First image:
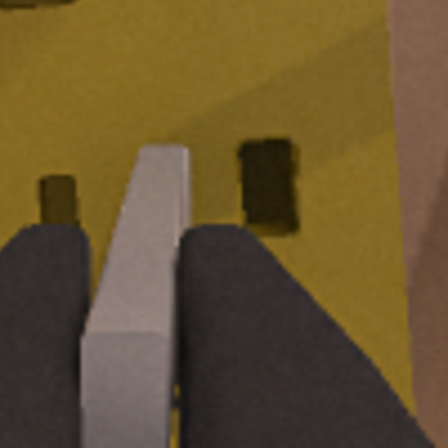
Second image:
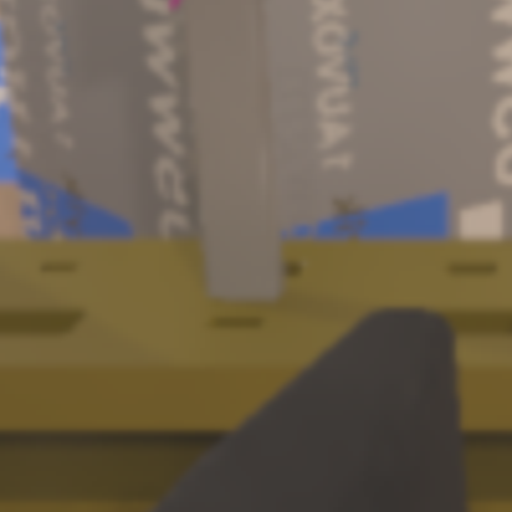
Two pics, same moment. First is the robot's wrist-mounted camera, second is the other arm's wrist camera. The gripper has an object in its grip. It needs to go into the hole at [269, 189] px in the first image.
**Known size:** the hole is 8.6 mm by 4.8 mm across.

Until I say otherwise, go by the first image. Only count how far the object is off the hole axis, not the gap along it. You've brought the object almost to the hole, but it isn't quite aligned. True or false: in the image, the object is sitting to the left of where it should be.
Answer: True
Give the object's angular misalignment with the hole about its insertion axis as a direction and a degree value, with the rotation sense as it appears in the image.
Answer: clockwise 5 deg
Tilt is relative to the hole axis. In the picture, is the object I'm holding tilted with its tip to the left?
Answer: No
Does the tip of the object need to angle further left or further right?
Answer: Further left
